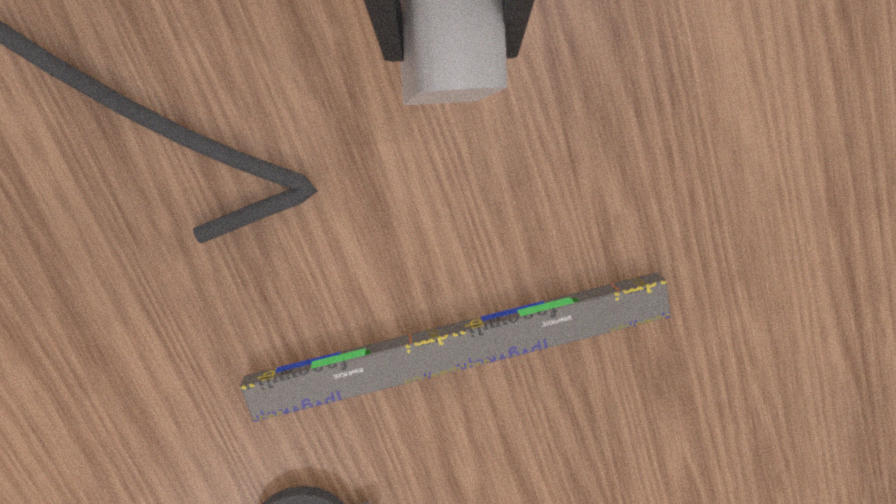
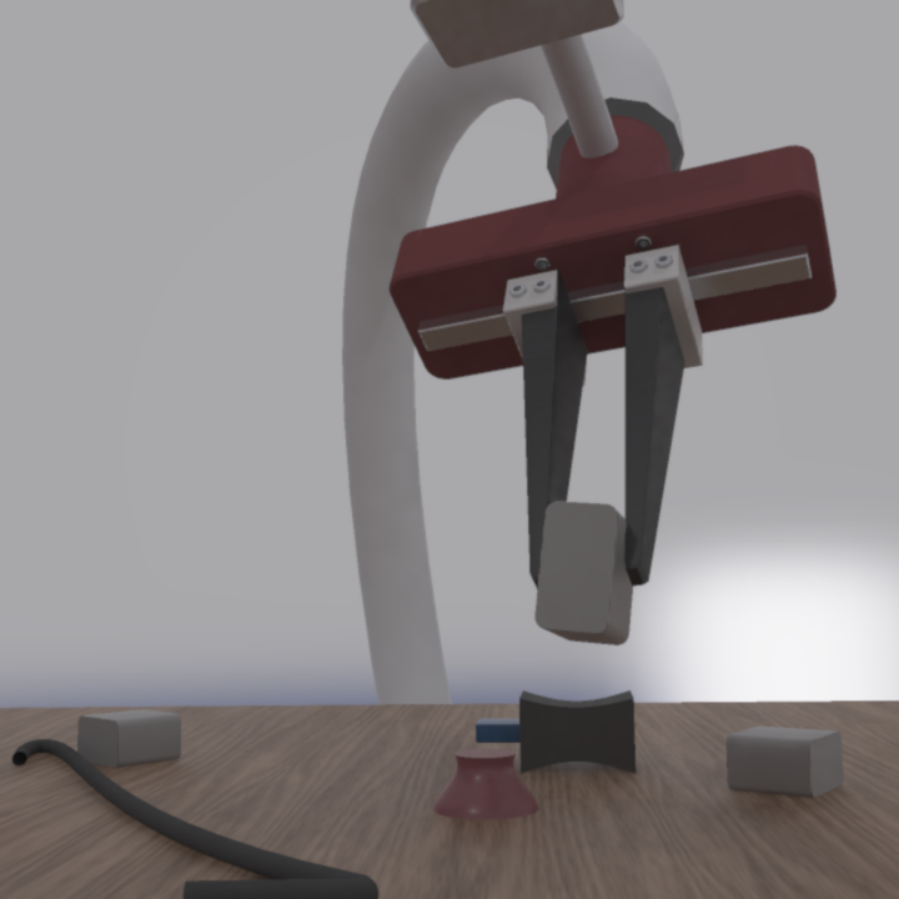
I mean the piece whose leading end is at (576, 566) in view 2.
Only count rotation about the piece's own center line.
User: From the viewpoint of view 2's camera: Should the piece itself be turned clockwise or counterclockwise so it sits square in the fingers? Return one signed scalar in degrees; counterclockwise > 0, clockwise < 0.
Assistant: +11
